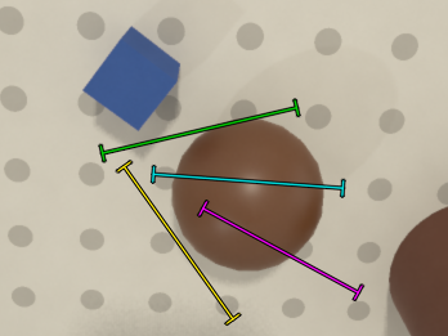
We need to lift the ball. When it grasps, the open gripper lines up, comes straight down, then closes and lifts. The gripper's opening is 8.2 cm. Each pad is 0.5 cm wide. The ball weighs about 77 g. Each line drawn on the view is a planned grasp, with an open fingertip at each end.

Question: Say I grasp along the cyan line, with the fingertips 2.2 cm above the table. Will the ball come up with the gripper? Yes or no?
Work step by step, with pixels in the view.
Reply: Open fingertips: [153, 174] and [342, 188]
Way in: clear.
The fingers overlap it by 4.0 cm from their tips.
Width at the pads: 6.2 cm
Once gripped, the pads press on it head-on.
Weight: about 77 g
Center of mass: [247, 194], 0.2 cm horizontally from the middle of where it's gripped
The pads can hold that.
Answer: Yes
